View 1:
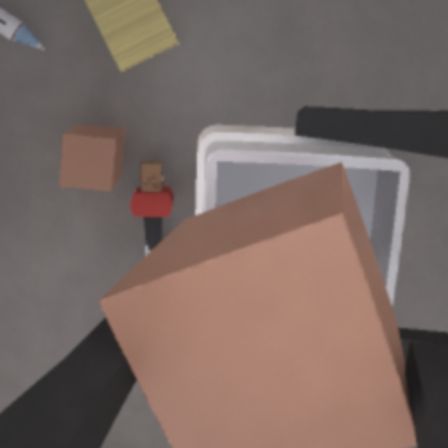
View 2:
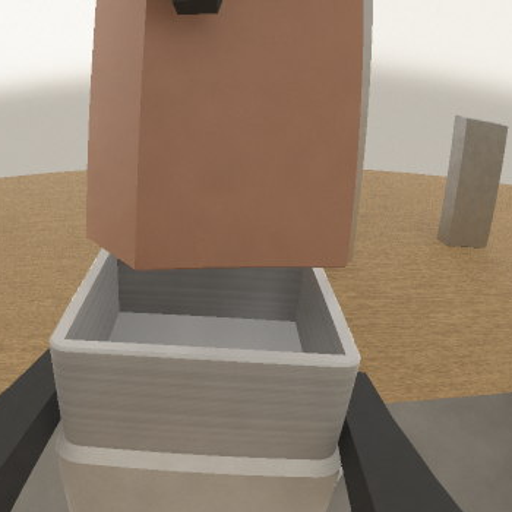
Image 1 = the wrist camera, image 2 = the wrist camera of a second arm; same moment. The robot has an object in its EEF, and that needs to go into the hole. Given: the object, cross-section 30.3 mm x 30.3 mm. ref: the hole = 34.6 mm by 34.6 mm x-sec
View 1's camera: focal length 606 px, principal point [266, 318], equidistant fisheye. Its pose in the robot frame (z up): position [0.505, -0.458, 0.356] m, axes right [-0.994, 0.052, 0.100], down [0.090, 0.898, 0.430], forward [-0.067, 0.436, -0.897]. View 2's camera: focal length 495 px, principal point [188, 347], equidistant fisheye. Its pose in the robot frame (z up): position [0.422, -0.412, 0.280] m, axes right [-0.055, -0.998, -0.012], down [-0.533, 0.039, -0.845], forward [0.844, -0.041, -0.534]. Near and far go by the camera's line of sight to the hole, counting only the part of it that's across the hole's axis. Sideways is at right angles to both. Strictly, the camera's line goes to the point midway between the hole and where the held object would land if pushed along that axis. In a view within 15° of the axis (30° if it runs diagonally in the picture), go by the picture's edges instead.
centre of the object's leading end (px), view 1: [291, 266]
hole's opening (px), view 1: [304, 254]
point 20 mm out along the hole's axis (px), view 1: [324, 291]
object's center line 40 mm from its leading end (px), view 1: [266, 361]
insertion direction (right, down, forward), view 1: [-0.11, -0.39, 0.91]
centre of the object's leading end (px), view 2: [204, 249]
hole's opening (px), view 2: [208, 285]
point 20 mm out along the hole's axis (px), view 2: [215, 152]
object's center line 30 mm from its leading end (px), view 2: [214, 52]
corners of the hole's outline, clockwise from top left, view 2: [116, 240], [305, 251], [346, 355], [64, 339]
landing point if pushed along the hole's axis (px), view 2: [202, 276]
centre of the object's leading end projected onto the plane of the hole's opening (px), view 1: [288, 258]
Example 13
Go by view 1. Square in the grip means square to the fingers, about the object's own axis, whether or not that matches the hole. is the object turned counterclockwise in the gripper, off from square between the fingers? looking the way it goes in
yes
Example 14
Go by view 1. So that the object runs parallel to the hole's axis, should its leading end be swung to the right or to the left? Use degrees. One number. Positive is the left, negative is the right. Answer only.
11
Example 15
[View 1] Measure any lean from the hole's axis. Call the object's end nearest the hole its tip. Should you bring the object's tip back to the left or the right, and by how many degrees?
The left, 11°
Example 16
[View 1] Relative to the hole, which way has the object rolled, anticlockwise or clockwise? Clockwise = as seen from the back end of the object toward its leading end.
anticlockwise
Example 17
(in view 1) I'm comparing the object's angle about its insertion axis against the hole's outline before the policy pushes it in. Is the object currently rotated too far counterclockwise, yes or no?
Yes.
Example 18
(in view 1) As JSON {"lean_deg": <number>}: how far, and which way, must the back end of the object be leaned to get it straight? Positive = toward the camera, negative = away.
{"lean_deg": -7}
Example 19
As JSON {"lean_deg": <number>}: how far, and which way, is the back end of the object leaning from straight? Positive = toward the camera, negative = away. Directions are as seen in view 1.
{"lean_deg": 7}
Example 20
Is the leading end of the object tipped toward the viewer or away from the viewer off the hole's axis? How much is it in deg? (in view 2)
toward, 13°
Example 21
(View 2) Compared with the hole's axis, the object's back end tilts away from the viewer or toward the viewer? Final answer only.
away
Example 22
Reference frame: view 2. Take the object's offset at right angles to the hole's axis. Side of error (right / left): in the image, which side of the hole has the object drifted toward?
Left
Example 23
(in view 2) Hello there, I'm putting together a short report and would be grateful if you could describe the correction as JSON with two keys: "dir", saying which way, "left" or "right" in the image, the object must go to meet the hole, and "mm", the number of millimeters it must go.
{"dir": "right", "mm": 0.9}
